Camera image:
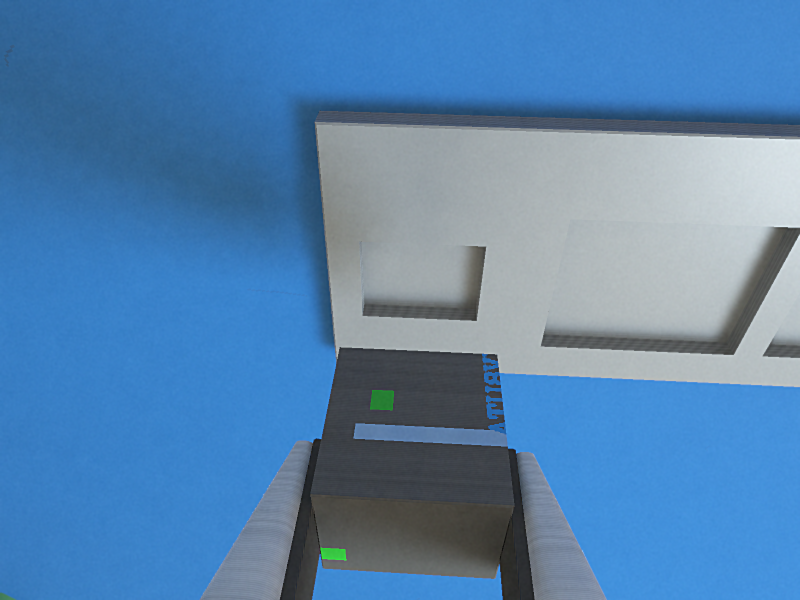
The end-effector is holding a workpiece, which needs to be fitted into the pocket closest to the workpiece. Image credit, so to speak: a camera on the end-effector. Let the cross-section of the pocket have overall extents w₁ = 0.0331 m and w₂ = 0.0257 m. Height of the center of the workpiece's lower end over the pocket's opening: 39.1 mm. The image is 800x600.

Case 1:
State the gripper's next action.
It's lined up and straight, so slide it straight in.

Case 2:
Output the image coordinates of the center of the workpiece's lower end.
(416, 390)

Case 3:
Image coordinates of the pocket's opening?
(420, 283)

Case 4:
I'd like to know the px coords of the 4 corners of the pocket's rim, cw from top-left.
(359, 241), (486, 246), (476, 320), (362, 316)

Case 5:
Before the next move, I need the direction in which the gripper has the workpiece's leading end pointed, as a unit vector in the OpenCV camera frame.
[0.05, -0.63, 0.77]

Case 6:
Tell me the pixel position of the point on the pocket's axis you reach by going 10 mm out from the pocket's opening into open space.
(419, 306)

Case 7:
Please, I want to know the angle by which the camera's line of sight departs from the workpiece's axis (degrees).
48°

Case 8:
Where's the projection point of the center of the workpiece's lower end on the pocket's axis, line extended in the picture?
(416, 391)

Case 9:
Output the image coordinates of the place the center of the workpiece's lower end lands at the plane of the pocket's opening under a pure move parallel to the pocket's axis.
(420, 282)
